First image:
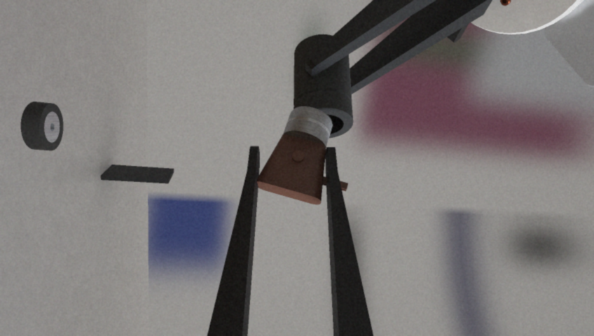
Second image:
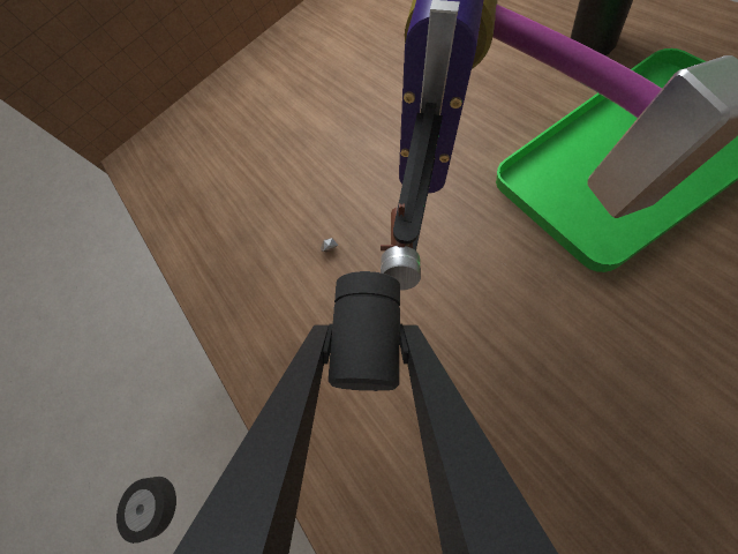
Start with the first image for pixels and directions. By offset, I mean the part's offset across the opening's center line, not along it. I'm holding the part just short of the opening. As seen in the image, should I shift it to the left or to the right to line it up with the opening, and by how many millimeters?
To the right, 4.2 mm
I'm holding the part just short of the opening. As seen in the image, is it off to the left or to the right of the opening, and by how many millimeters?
To the left, 4.2 mm
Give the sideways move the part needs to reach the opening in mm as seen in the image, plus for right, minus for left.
+4.2 mm
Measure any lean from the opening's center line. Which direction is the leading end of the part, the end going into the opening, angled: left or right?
right
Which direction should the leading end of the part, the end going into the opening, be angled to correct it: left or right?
left
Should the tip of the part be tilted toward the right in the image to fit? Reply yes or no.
no
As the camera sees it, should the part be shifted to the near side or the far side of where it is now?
the far side
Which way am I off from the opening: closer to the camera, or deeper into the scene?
Closer to the camera.
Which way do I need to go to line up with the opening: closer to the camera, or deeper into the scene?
Deeper into the scene.
